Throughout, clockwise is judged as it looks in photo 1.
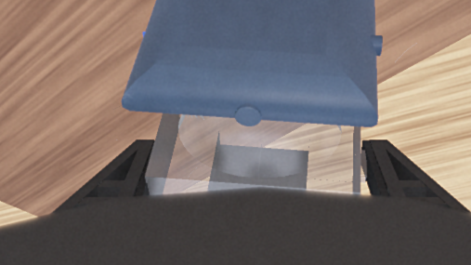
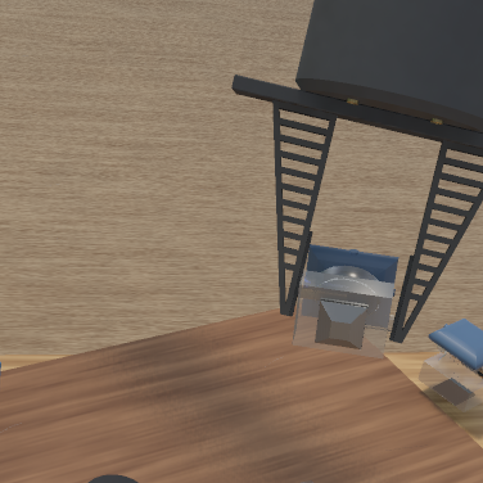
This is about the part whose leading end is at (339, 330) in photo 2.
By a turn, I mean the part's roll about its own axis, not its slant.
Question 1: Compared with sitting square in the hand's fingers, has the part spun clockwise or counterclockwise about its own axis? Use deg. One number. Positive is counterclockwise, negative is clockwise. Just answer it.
-6
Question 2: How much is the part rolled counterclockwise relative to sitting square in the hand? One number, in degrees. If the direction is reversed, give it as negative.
-6
